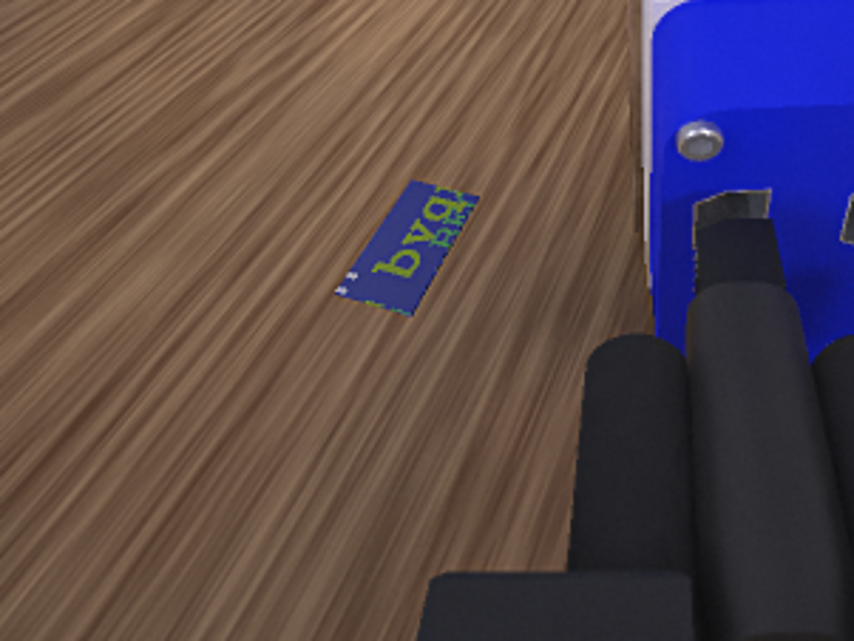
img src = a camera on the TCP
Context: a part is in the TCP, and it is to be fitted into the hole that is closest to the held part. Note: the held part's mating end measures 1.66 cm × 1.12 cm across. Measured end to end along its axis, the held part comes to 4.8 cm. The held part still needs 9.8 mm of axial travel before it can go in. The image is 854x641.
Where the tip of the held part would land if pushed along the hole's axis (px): (722, 204)
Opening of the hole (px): (729, 224)

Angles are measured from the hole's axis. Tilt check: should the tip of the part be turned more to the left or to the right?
left

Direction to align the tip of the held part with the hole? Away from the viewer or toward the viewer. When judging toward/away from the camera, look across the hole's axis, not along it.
Away

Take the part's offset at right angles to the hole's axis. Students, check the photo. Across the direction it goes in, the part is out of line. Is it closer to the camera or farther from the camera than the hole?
Closer

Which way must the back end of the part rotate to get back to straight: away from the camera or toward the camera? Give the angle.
Away from the camera, 11°
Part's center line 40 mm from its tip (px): (771, 575)
